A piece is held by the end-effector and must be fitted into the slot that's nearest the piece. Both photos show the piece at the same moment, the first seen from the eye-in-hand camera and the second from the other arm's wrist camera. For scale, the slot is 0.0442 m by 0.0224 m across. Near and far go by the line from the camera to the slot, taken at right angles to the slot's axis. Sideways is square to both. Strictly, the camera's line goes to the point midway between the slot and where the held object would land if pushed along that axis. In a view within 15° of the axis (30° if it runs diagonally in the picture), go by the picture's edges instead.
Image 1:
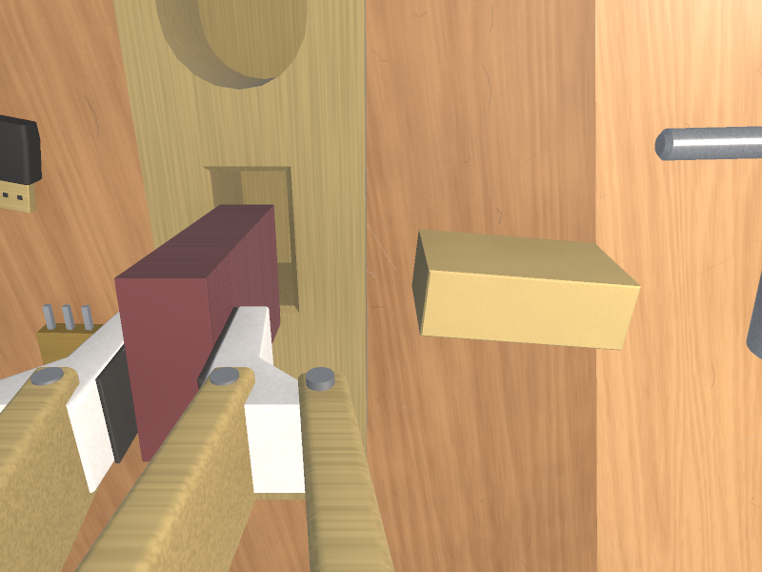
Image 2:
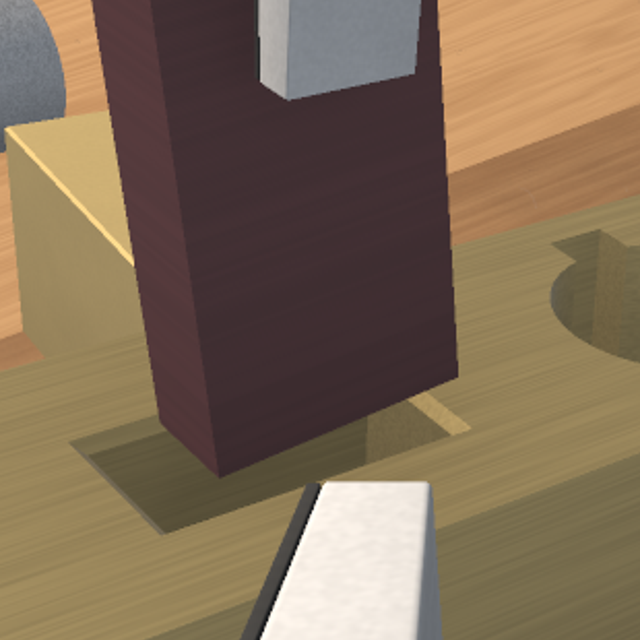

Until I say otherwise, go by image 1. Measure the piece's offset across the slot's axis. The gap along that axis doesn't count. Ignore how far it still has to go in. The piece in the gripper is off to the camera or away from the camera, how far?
Away from the camera, 5 mm.
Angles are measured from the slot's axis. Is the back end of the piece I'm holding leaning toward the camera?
Yes.
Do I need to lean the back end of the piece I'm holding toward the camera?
No.
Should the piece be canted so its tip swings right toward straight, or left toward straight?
Left
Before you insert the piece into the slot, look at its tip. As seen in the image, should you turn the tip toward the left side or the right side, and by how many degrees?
The left side, 3 degrees
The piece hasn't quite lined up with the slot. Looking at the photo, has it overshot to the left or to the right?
It has overshot to the right.
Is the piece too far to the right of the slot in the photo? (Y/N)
Y
